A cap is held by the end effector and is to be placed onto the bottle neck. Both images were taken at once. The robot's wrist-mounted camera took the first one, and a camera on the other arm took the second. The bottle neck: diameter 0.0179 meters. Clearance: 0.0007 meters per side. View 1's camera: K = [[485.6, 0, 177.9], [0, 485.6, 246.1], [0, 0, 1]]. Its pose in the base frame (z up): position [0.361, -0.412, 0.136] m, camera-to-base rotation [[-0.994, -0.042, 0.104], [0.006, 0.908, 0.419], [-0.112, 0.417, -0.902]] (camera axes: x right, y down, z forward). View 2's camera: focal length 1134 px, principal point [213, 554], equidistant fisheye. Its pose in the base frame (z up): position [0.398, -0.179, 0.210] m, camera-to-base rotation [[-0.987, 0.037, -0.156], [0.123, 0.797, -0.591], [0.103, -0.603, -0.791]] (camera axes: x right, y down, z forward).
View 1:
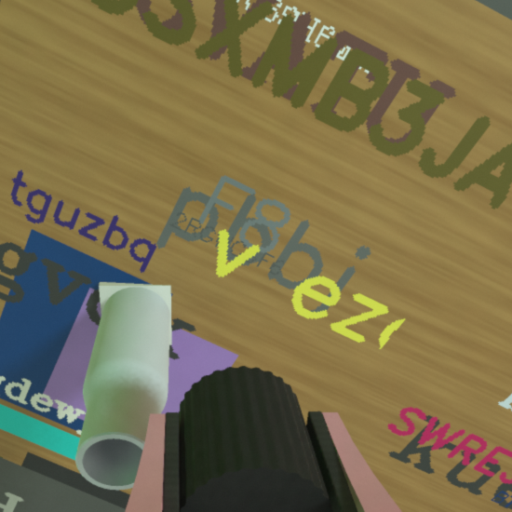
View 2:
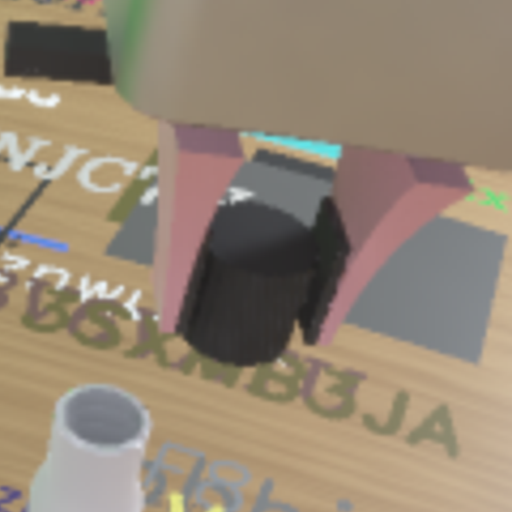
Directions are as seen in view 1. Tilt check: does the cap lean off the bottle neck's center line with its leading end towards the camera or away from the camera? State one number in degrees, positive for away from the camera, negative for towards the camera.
0

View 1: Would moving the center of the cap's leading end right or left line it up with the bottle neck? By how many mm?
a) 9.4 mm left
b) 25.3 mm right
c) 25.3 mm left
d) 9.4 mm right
c

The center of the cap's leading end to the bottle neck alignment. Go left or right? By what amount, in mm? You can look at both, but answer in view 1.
25.3 mm left

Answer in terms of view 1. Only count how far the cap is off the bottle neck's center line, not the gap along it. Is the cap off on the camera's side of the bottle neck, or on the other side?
the camera's side
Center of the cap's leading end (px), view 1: [238, 414]
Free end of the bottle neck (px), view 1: [115, 463]
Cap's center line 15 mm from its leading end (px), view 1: [249, 481]
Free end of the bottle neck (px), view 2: [103, 416]
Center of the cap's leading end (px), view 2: [232, 326]
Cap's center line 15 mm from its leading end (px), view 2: [250, 267]
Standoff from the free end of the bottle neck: 6.6 mm
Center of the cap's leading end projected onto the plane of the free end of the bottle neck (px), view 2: [224, 351]
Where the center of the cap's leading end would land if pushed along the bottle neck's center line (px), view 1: [235, 390]
